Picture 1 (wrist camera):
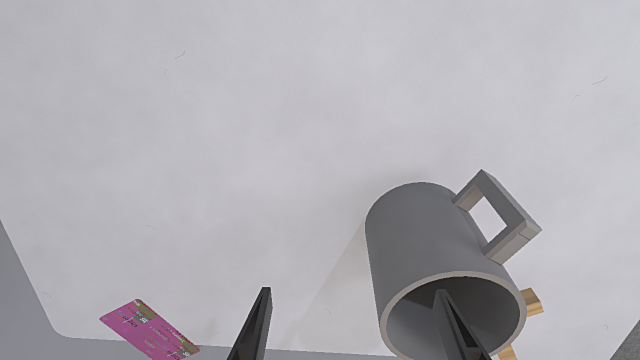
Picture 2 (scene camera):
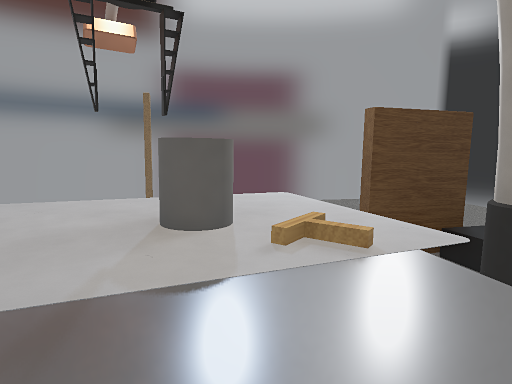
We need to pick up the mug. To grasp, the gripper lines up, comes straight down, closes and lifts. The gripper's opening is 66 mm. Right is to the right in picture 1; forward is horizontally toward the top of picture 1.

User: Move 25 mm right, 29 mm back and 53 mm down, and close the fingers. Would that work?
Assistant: Yes.

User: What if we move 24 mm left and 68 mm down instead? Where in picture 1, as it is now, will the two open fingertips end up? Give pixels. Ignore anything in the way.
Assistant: (249, 205) and (361, 206)

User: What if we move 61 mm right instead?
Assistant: (420, 300) and (586, 302)

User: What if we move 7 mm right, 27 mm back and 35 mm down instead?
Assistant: (297, 282) and (421, 284)

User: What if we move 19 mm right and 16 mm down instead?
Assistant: (318, 270) and (466, 271)
